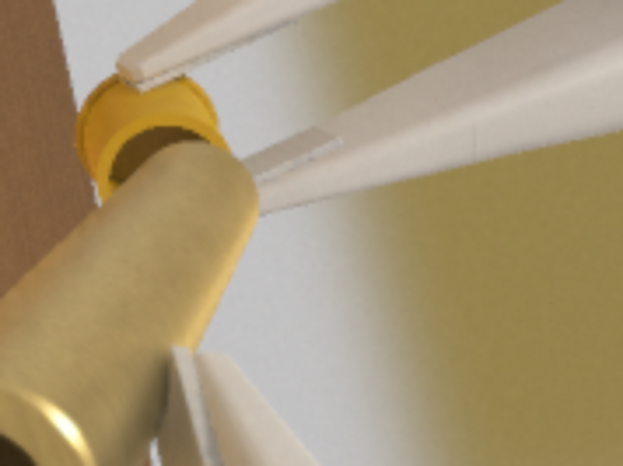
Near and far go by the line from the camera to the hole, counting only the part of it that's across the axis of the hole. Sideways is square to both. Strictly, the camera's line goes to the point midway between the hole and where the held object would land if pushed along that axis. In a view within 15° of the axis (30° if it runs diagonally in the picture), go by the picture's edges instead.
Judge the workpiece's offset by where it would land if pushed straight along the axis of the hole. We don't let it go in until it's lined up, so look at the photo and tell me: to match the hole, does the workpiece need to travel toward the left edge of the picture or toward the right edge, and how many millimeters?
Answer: Toward the left edge, 2.5 mm
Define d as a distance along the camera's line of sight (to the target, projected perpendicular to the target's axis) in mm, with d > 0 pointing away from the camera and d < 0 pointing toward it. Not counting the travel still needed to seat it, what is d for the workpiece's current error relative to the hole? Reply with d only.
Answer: -5.1
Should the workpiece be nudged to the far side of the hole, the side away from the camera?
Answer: Yes
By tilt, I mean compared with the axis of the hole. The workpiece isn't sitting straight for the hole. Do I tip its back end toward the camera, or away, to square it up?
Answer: Away
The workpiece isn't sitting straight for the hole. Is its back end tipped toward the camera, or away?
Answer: Toward
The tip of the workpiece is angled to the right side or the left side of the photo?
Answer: It is angled to the right side.
